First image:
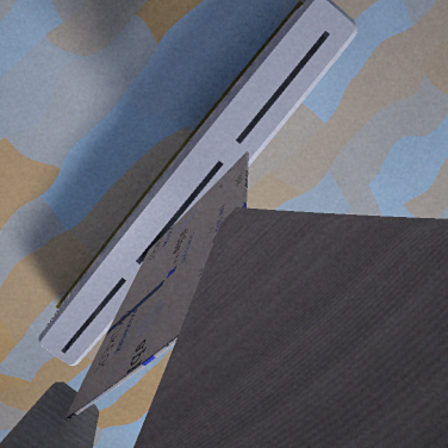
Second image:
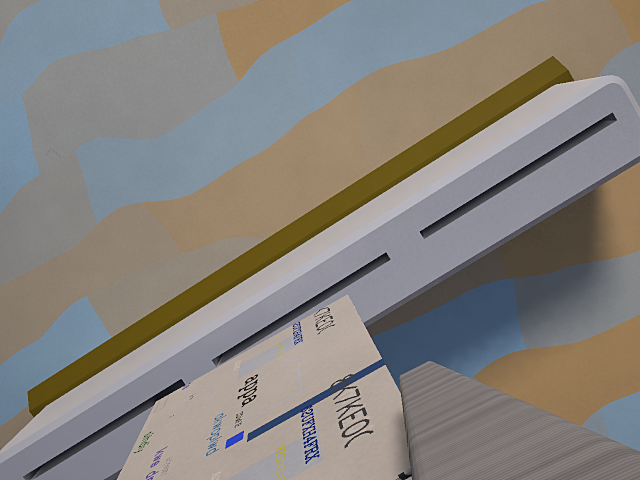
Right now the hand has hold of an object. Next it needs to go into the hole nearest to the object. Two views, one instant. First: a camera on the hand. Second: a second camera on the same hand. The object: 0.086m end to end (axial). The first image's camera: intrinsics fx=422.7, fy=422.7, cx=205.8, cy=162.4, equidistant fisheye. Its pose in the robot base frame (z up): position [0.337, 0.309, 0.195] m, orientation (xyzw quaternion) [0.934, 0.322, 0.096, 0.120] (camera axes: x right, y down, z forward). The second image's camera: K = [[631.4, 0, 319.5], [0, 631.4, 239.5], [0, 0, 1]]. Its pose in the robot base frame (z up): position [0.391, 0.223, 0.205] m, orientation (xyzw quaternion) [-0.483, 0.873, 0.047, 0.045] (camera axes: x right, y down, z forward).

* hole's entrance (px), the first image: [177, 215]
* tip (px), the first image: [196, 204]
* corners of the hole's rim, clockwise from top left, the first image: [218, 160], [223, 164], [140, 264], [135, 261]
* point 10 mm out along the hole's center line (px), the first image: [175, 223]
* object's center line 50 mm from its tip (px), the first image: [170, 274]
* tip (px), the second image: [252, 349]
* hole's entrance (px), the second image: [299, 310]
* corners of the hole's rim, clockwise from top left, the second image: [211, 359], [385, 252], [390, 259], [216, 366]
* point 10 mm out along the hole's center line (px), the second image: [296, 322]
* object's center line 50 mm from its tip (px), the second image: [241, 437]
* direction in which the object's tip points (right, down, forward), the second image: [-0.07, -0.12, 0.99]
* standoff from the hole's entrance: 14 mm
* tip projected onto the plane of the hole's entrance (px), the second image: [259, 330]
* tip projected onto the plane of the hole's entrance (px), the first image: [198, 194]

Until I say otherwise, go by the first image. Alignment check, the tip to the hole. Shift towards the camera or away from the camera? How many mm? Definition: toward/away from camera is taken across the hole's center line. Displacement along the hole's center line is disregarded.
away, 11 mm

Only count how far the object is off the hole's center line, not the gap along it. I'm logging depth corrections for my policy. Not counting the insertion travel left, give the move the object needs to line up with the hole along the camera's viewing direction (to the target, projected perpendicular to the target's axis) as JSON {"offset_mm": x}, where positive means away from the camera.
{"offset_mm": 11}

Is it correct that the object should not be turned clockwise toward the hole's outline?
Yes

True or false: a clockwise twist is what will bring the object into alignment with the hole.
False

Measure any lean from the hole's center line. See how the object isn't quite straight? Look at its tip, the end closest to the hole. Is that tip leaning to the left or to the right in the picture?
Right

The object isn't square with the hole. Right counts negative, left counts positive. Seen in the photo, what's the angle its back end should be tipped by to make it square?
-3°

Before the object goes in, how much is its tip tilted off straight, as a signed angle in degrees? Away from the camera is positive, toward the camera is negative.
-6°

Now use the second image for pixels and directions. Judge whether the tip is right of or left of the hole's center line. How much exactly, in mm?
left, 8 mm
